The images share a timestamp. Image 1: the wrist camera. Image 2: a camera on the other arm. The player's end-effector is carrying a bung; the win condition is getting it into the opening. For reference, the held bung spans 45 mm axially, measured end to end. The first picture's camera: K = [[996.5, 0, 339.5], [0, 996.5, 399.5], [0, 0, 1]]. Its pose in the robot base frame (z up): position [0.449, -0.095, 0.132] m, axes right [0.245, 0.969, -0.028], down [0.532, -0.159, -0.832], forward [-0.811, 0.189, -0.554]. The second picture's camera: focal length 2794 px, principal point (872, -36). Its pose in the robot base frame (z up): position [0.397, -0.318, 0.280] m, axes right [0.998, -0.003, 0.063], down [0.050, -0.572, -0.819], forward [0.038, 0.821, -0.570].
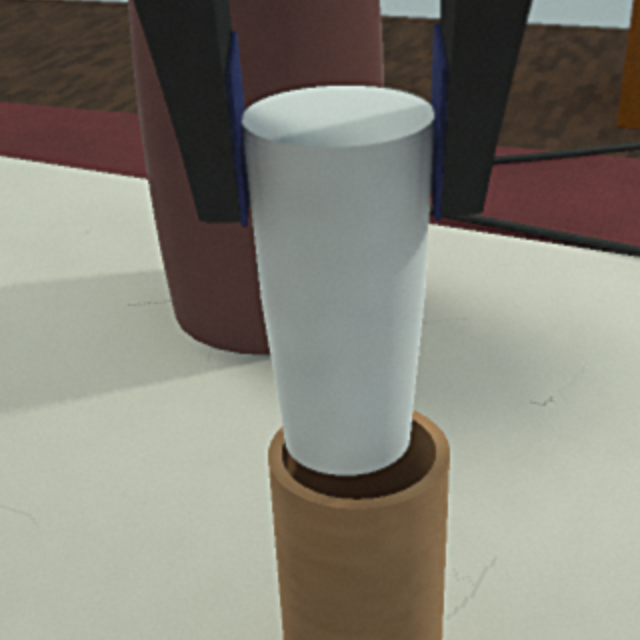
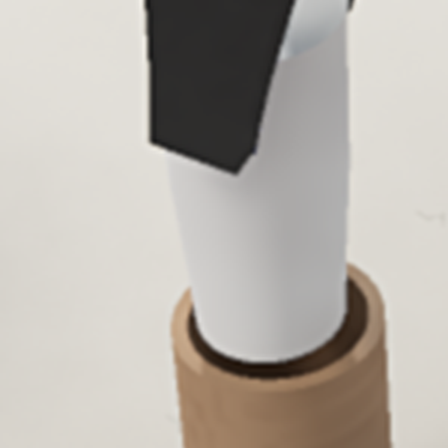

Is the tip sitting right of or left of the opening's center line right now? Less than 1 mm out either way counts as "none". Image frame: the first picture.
left

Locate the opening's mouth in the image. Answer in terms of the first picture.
(358, 450)

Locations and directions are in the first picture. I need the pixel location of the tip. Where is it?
(347, 436)

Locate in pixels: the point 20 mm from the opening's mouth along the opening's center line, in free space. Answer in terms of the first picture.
(356, 324)

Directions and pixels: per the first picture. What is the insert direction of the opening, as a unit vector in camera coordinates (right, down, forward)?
[0.03, 0.83, 0.55]

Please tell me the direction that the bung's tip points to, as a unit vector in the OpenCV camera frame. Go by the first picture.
[0.03, 0.83, 0.55]

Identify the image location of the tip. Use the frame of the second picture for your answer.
(271, 311)

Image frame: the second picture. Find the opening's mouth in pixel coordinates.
(278, 318)

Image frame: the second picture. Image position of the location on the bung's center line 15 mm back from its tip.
(263, 215)

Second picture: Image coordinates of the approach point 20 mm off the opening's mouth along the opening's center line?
(268, 189)

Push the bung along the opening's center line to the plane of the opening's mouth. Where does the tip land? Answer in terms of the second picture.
(272, 326)

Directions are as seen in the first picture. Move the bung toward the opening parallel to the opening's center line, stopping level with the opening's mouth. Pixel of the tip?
(347, 449)
